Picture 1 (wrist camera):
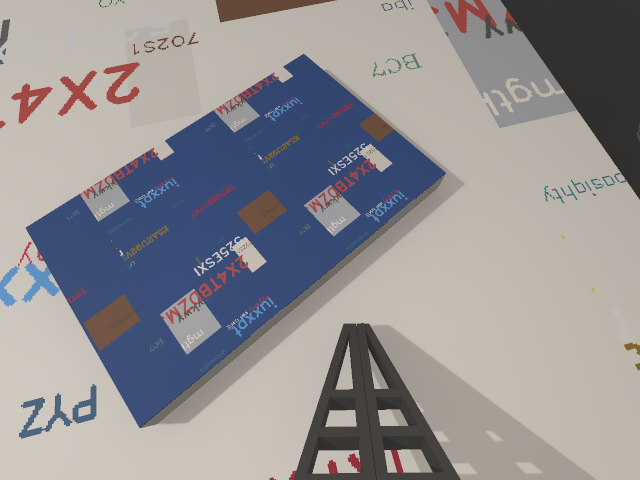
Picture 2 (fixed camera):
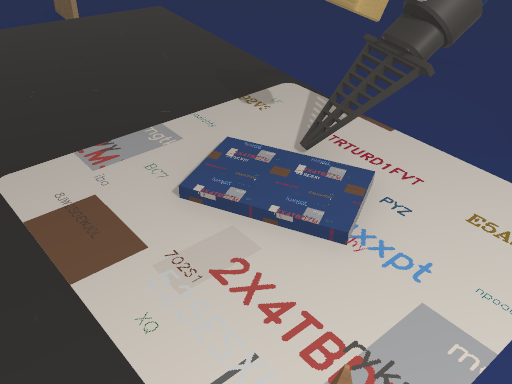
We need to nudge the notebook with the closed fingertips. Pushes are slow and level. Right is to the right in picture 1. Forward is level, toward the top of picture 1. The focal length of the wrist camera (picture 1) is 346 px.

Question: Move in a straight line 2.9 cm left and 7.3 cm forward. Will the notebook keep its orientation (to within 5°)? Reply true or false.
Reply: false

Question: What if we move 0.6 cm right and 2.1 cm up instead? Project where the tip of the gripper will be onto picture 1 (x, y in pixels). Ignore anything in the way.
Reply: (381, 318)

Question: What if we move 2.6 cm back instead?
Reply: (359, 413)

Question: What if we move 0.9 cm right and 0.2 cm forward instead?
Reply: (382, 322)

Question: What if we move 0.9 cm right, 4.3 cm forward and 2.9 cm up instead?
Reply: (385, 177)

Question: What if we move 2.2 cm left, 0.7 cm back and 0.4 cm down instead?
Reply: (294, 352)
